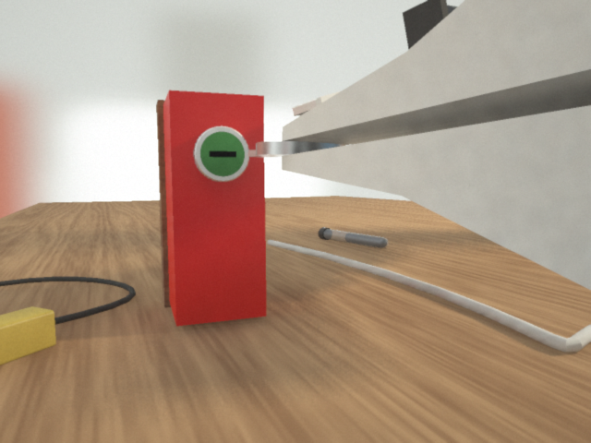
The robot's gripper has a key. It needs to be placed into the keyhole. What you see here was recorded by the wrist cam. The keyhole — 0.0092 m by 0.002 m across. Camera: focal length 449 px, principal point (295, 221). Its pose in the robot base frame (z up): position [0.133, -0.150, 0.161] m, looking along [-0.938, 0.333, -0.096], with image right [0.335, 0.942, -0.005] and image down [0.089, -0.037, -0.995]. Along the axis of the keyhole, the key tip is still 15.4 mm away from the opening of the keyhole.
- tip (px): (257, 154)
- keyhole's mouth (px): (222, 154)
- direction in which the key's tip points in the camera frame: [-0.36, -0.12, 0.92]
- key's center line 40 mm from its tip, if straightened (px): (302, 145)
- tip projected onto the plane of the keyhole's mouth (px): (245, 156)

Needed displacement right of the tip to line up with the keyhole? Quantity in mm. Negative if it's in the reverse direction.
-8

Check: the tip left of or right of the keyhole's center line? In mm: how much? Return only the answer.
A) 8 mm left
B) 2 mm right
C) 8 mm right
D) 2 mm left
C

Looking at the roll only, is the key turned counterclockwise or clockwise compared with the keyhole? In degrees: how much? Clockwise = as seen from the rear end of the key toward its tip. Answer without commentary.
clockwise, 2 degrees

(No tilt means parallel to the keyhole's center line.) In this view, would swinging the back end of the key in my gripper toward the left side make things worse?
No

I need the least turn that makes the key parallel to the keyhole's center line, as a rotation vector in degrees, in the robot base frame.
[0, -2, -2]

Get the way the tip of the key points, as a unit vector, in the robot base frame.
[-1.00, -0.03, 0.03]

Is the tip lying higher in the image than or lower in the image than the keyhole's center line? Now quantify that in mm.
lower, 1 mm

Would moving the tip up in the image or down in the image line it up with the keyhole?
up

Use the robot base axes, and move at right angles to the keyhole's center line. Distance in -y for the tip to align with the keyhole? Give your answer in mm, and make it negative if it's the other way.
+8

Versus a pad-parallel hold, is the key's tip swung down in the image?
no

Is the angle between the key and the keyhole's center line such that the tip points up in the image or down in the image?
up

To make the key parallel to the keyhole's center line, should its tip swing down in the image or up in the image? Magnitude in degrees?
down, 2 degrees
